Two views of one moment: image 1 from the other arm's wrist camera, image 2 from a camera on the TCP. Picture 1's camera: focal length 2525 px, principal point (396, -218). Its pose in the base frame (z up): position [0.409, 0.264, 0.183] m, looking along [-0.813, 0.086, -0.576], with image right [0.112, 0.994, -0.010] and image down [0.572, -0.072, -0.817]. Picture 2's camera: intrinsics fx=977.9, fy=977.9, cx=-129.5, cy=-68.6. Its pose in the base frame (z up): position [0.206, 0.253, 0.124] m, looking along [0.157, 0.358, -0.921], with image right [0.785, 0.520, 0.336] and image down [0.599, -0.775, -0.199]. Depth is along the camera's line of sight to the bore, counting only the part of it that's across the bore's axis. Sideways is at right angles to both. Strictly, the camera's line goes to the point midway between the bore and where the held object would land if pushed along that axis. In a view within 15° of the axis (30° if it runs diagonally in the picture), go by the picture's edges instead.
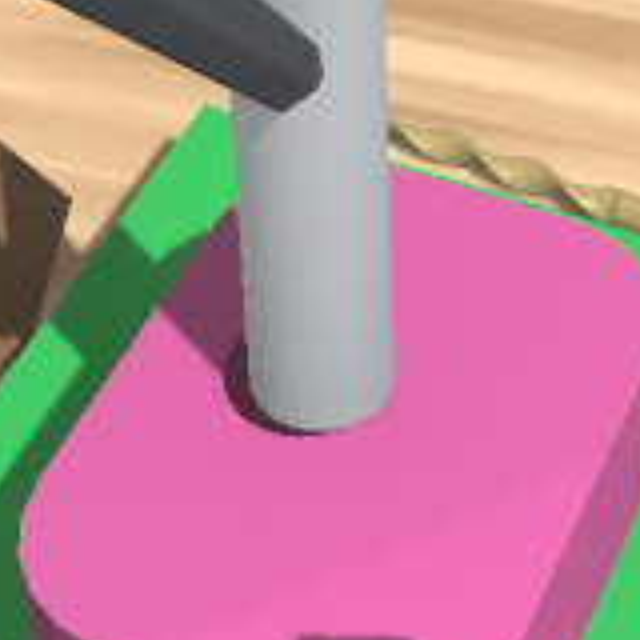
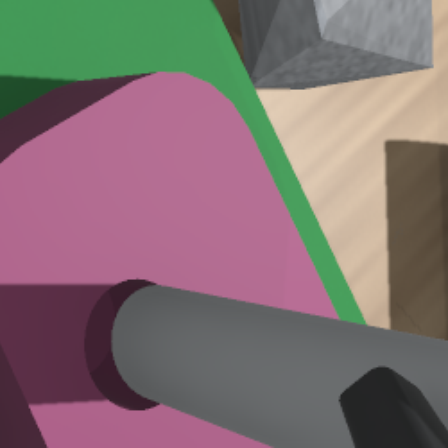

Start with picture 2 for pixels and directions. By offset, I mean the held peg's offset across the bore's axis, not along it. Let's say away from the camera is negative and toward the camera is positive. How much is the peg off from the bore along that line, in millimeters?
-1.8 mm
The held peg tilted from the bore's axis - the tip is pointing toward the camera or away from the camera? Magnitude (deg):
away, 2 degrees
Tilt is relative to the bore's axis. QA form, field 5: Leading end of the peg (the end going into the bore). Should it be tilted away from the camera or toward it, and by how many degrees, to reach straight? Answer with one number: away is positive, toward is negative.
-2°
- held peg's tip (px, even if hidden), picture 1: (322, 382)
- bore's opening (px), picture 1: (304, 372)
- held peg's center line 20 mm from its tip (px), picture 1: (313, 192)
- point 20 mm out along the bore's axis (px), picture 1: (296, 191)
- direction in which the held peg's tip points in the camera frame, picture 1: [0.02, 0.84, 0.54]
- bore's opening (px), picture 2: (137, 343)
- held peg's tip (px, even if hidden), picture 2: (155, 340)
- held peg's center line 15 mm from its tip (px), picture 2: (247, 367)
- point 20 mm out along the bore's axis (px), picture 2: (271, 386)
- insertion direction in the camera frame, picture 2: [-0.34, 0.20, 0.92]
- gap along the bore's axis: 0.4 mm
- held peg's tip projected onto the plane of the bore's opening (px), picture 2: (153, 340)
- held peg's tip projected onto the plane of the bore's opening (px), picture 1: (322, 385)
